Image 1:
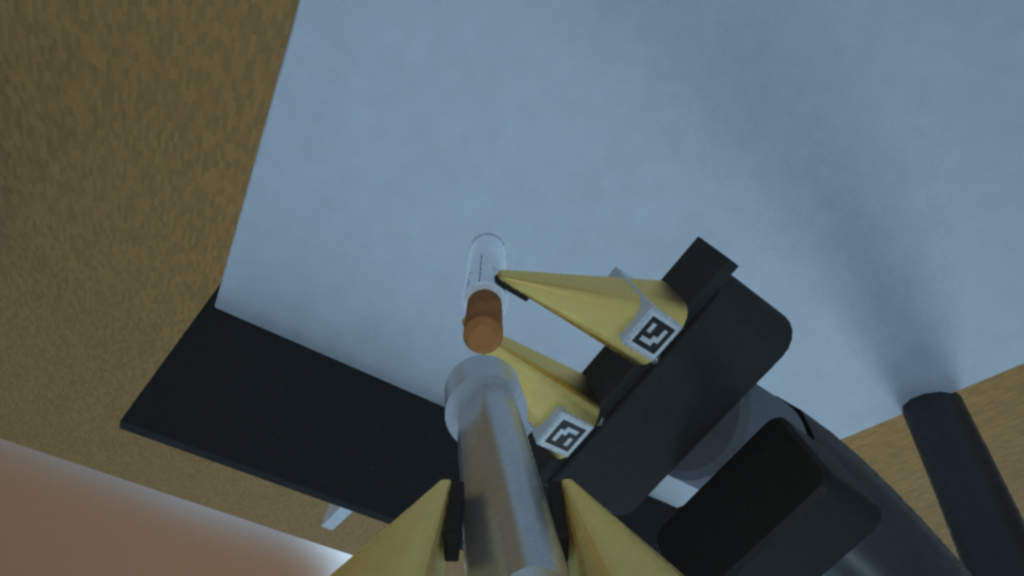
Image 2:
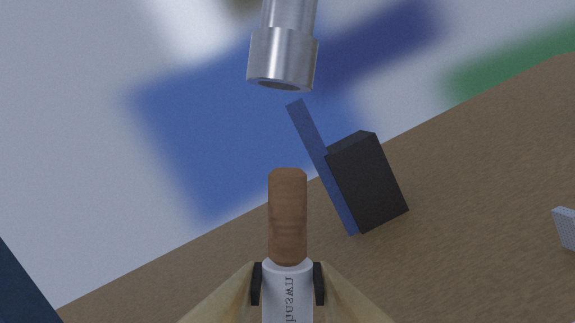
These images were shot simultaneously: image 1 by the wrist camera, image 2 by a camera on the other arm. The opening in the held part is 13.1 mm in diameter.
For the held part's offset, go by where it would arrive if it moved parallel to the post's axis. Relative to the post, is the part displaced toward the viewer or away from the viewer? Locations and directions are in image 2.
Toward the viewer
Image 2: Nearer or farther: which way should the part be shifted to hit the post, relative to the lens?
Farther
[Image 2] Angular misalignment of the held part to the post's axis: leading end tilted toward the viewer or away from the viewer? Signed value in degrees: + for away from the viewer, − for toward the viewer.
1
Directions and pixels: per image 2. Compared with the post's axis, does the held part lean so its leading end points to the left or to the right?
left
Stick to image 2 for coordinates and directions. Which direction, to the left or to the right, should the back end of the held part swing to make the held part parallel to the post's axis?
left
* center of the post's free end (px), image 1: [482, 338]
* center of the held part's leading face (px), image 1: [482, 390]
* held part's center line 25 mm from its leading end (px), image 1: [490, 436]
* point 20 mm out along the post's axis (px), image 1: [481, 369]
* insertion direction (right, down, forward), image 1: [-0.03, -0.33, 0.94]
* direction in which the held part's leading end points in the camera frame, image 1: [-0.12, -0.23, 0.97]
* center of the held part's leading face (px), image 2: [279, 86]
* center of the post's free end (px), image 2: [287, 168]
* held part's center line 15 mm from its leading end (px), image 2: [286, 34]
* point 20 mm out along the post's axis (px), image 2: [287, 103]
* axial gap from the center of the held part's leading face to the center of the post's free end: 24.9 mm
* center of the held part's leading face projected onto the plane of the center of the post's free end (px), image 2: [279, 169]
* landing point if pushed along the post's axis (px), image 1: [484, 348]
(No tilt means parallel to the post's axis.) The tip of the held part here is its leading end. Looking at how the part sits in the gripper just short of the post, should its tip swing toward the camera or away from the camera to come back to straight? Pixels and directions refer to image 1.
Its tip should swing 6° toward the camera.
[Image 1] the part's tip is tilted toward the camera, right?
no
